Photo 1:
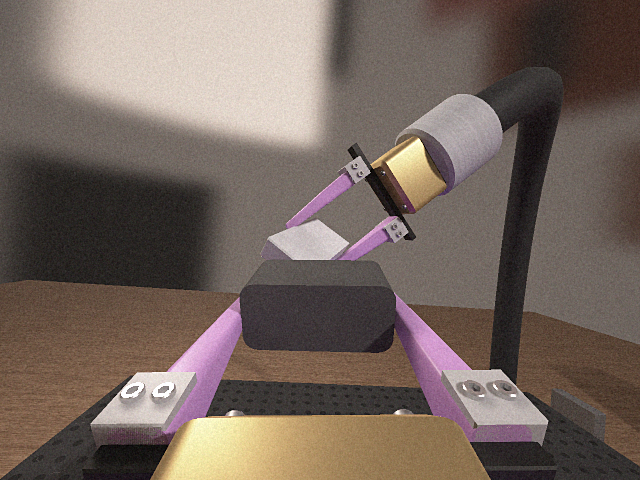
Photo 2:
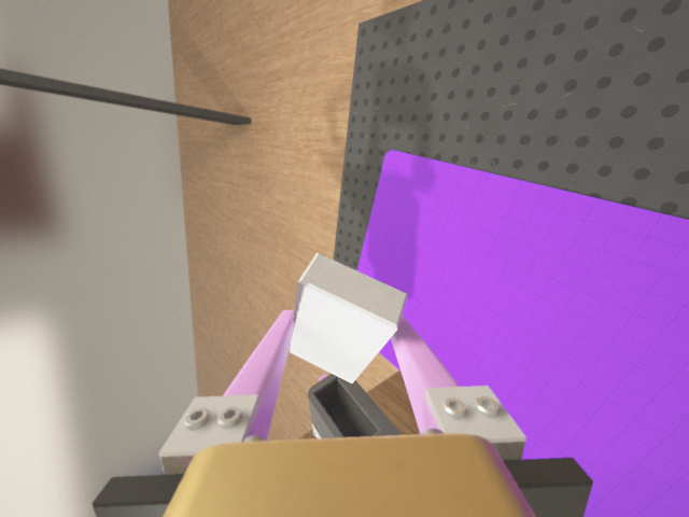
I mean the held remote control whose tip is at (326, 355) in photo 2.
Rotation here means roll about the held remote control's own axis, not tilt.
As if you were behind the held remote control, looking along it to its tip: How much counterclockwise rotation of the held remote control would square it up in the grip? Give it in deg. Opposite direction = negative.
+25.0
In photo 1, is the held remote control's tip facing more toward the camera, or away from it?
Toward
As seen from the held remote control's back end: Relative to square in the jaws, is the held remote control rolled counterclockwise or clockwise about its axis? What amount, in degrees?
25.0° clockwise
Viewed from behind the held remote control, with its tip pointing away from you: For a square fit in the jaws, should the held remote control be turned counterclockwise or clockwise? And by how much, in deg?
25.0° counterclockwise
